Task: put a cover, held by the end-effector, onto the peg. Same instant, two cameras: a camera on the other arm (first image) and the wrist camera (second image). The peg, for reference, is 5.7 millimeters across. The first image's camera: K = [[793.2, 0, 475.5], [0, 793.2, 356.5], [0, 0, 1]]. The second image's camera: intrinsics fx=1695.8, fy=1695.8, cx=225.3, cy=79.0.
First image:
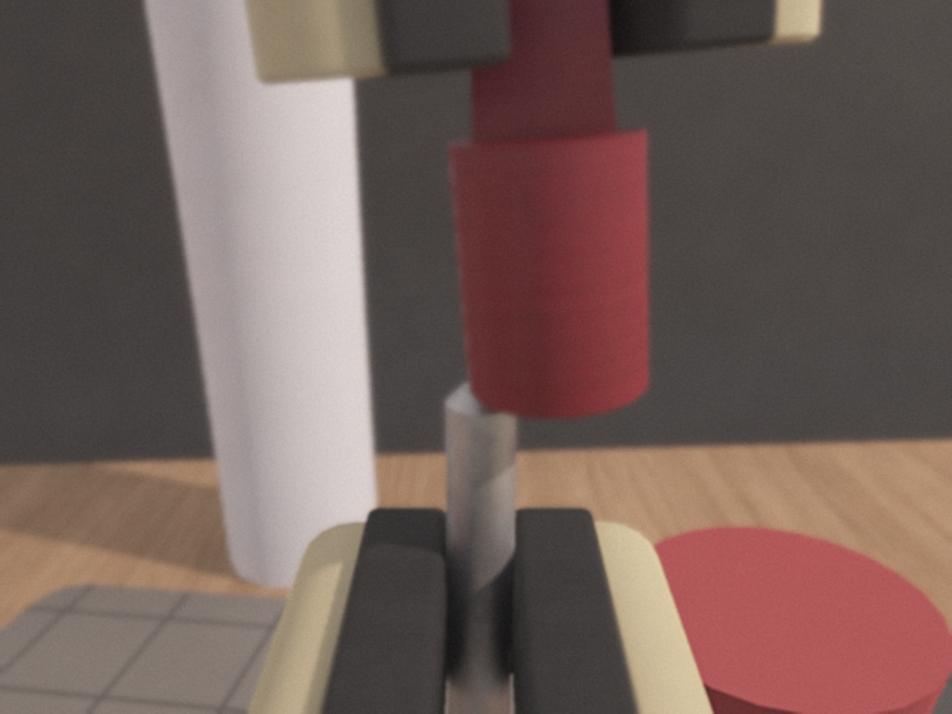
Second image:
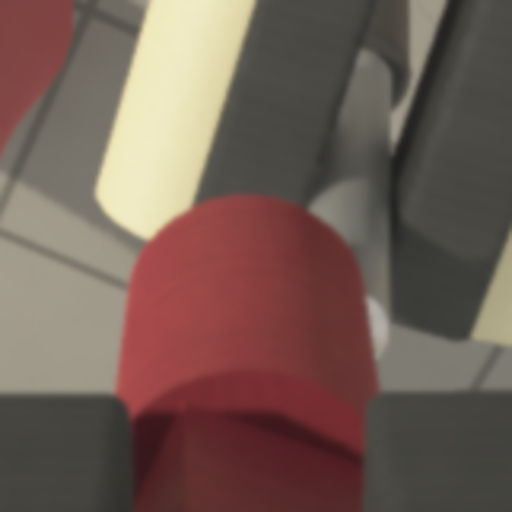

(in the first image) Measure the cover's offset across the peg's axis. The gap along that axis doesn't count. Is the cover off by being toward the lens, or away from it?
Toward the lens, 0.8 mm.
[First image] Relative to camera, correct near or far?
Far
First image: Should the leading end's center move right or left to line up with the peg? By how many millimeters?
left, 5.9 mm
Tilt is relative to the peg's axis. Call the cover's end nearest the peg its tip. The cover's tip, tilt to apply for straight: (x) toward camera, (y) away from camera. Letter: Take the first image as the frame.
x
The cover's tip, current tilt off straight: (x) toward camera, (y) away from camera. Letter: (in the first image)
y
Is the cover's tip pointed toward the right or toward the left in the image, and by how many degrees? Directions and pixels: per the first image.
Toward the right, 5°
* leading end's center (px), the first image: (557, 384)
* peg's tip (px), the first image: (481, 387)
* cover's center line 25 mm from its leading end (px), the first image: (540, 34)
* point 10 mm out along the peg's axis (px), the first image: (482, 261)
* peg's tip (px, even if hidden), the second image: (338, 341)
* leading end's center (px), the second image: (246, 301)
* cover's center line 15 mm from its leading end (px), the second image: (247, 453)
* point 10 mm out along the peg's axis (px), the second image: (332, 439)
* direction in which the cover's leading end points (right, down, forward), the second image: [0.01, -0.37, 0.93]
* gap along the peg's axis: 0.7 mm
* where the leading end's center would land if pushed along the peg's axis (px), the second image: (247, 295)
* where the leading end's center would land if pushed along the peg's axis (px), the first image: (557, 393)
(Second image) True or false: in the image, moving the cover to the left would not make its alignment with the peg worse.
False
